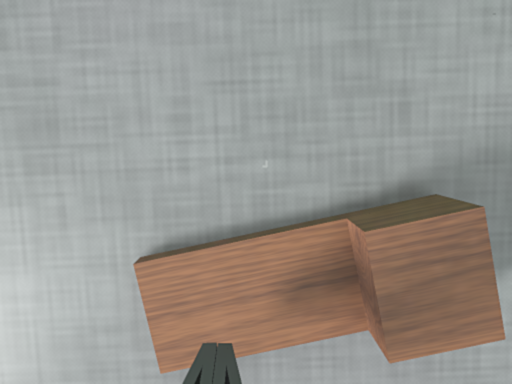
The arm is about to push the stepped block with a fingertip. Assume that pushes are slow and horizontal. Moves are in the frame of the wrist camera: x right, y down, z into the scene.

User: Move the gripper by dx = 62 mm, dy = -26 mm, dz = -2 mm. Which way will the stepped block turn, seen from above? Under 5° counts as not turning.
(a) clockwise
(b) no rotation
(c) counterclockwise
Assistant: b

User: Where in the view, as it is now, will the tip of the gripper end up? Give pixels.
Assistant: [409, 278]

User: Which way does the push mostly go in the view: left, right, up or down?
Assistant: right

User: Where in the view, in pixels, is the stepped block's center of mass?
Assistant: [350, 279]
